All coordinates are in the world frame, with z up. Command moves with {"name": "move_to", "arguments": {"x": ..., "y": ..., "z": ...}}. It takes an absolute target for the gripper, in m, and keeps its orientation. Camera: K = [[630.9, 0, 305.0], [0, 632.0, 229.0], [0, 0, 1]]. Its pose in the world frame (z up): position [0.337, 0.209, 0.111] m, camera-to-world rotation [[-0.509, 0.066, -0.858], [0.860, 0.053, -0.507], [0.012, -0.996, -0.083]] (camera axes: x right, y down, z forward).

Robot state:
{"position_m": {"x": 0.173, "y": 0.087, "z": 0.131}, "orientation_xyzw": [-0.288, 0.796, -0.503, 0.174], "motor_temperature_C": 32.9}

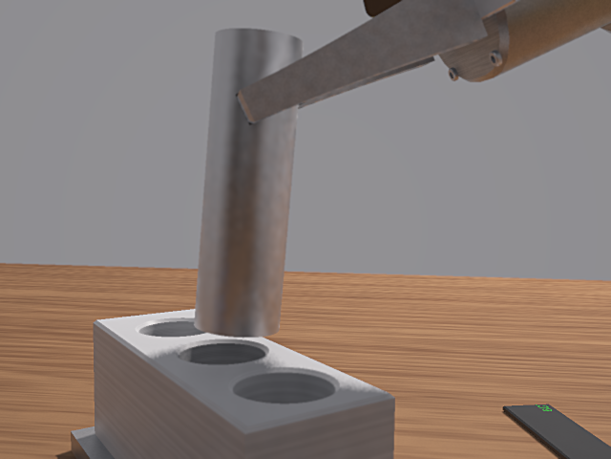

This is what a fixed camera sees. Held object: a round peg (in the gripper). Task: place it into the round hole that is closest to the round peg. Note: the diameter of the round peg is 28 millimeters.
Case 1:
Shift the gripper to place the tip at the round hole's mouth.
{"name": "move_to", "arguments": {"x": 0.177, "y": 0.084, "z": 0.123}}
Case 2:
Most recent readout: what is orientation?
[-0.288, 0.796, -0.503, 0.174]
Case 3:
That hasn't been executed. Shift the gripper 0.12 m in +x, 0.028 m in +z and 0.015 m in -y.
{"name": "move_to", "arguments": {"x": 0.293, "y": 0.072, "z": 0.159}}
